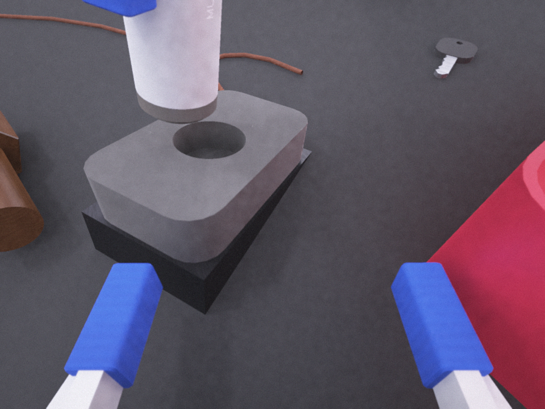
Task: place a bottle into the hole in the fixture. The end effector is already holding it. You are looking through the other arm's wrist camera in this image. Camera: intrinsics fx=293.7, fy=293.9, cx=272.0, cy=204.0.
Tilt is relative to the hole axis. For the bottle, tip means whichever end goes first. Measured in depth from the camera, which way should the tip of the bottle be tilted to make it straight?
Toward the camera
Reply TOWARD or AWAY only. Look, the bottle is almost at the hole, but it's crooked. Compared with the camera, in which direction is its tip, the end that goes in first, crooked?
AWAY
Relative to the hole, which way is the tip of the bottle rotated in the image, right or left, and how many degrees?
Left, 4 degrees
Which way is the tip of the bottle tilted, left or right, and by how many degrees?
Left, 4 degrees
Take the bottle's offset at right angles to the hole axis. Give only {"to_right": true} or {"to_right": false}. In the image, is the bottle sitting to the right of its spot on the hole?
{"to_right": false}
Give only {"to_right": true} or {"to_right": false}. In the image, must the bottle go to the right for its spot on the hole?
{"to_right": true}
